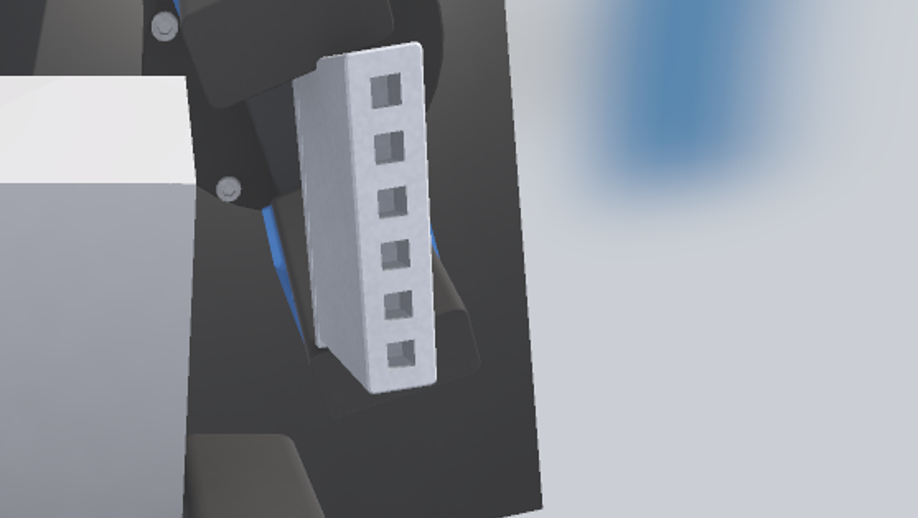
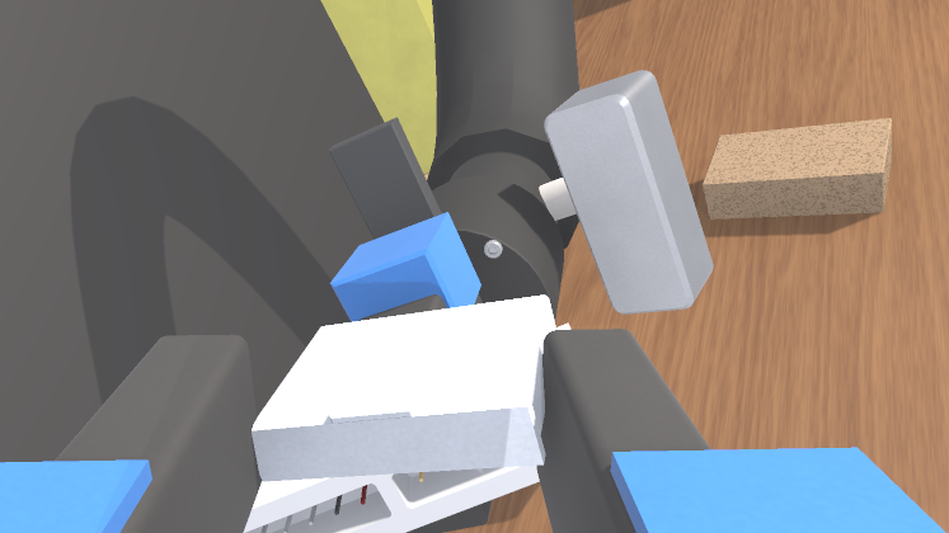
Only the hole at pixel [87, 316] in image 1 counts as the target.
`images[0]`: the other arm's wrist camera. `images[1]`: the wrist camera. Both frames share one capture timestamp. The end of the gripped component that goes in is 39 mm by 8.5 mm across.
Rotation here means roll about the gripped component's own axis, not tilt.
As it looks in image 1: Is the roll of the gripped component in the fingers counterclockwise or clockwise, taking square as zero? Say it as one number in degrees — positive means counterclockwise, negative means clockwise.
-16.3
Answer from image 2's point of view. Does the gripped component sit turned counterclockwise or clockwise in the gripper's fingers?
counterclockwise
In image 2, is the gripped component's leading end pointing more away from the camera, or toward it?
away
